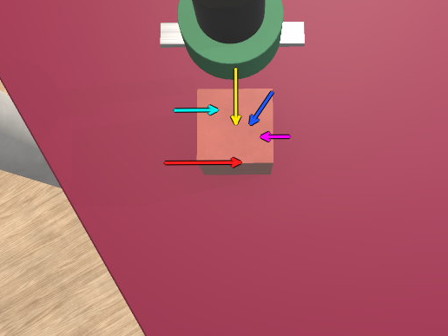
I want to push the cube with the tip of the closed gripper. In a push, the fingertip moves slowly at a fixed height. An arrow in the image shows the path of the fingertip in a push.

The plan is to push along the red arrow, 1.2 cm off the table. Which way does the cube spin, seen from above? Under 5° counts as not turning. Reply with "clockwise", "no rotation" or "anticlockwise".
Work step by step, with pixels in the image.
The push goes from [165, 162] to [239, 162].
In the image, it goes mostly right.
The center of mass is at [236, 134]. Projected to the push's height, it's at [237, 139].
The push's line passes below the center of mass.
Pushing right, below the center of mass, turns it counterclockwise.
Answer: anticlockwise
